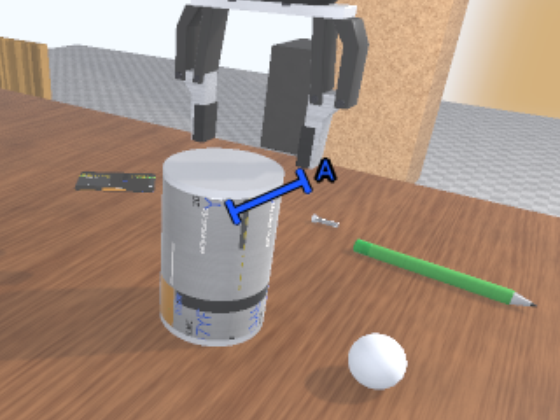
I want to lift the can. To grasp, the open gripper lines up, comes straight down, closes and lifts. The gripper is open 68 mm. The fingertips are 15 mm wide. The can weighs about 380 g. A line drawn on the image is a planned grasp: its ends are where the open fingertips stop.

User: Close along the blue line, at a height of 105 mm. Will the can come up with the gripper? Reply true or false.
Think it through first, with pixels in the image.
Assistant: Open fingertips: (233, 212) and (303, 181)
Way in: clear.
The fingers overlap it by 5 mm from their tips.
They meet a corner or a slope.
That's too steep for friction to hold.
Answer: false
